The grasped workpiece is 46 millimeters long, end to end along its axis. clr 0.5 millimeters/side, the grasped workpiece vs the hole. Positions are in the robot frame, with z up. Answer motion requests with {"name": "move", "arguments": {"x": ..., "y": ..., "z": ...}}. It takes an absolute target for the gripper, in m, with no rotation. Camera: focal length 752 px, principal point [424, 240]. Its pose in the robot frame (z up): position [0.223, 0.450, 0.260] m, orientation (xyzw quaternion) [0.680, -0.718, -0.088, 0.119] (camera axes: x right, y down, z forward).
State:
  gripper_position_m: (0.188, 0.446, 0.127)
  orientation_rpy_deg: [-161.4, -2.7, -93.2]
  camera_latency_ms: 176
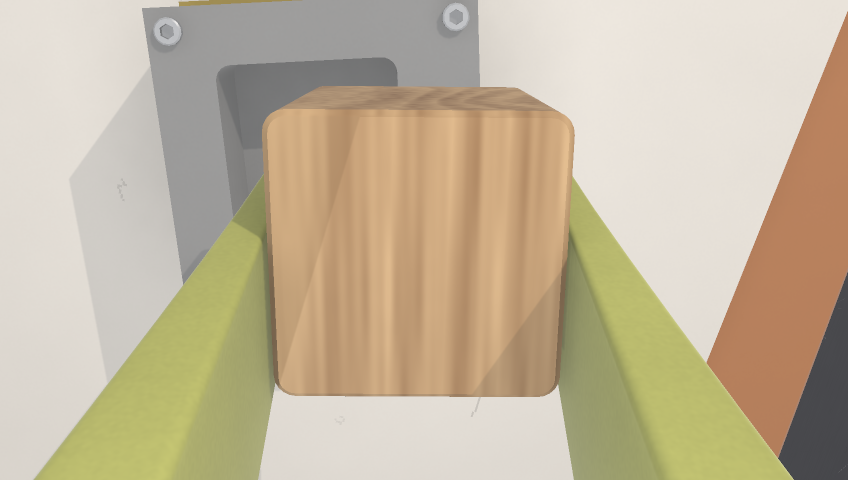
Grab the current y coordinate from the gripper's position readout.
0.446
